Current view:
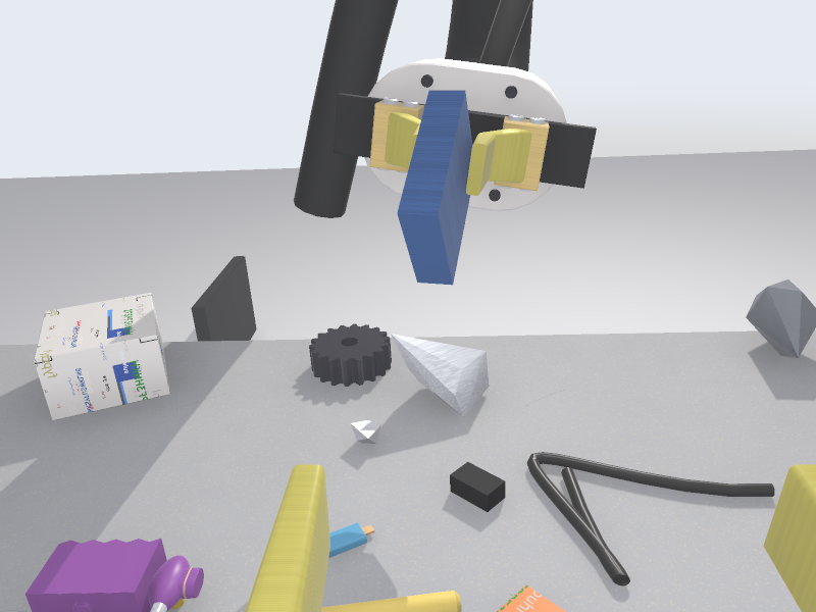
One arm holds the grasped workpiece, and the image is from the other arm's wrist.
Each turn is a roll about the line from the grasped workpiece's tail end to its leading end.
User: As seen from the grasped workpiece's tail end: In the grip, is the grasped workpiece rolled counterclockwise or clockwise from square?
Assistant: Clockwise
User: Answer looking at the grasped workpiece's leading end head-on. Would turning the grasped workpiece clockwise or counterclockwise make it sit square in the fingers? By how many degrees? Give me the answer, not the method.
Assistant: Clockwise, 10°
